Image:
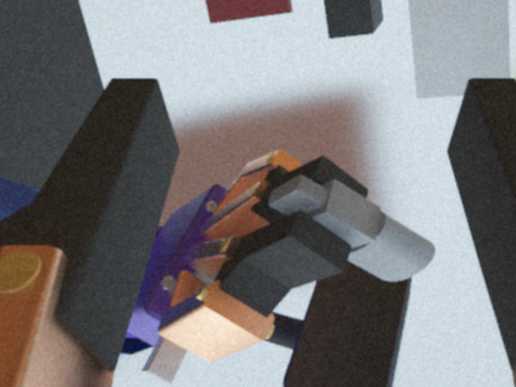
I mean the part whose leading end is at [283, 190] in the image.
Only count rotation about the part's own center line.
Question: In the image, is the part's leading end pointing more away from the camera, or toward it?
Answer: Toward
